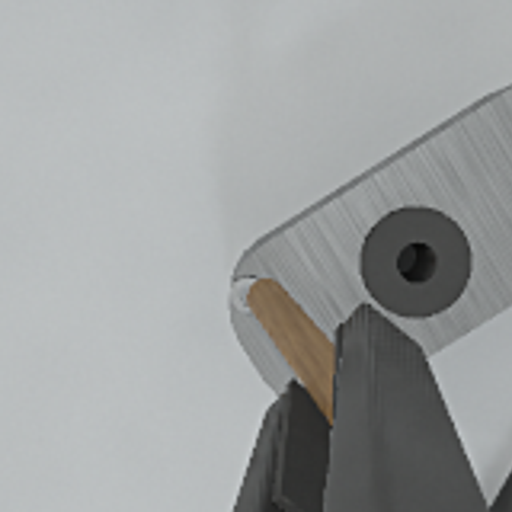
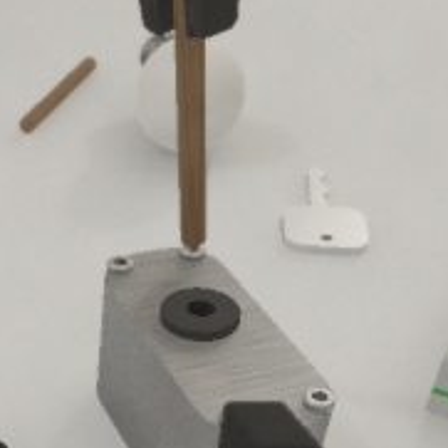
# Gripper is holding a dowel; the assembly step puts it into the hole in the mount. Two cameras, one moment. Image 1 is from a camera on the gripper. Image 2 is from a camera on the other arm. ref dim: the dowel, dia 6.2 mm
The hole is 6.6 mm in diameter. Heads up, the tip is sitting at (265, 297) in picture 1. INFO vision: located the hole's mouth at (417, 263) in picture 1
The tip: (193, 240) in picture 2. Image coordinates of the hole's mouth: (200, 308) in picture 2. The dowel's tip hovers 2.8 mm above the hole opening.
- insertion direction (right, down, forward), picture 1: [-0.06, -0.17, 0.98]
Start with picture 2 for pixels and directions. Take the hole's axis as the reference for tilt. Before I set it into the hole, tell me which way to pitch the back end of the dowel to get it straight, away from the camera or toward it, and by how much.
Away from the camera by 7.3°
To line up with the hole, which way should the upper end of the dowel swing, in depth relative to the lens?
Away from the lens
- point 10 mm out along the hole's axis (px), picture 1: (425, 266)
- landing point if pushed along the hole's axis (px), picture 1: (265, 295)
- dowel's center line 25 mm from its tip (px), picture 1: (292, 331)
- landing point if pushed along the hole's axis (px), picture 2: (191, 251)
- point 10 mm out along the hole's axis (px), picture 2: (206, 269)
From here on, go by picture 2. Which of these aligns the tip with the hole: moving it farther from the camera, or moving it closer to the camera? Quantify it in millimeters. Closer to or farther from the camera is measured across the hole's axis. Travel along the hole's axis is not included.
24.5 mm closer
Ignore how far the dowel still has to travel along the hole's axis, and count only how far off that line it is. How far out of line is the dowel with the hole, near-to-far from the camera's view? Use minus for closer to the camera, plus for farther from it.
+24.5 mm
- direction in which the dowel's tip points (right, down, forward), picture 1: [-0.19, -0.28, 0.94]
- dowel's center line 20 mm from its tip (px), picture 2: (192, 167)
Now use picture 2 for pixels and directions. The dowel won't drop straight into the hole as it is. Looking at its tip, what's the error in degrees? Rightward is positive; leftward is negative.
+7.2°
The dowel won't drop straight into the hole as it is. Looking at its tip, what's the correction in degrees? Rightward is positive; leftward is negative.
-7.2°
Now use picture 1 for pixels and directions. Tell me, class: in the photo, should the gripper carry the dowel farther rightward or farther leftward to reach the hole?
It should carry it farther rightward.
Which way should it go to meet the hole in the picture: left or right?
Right
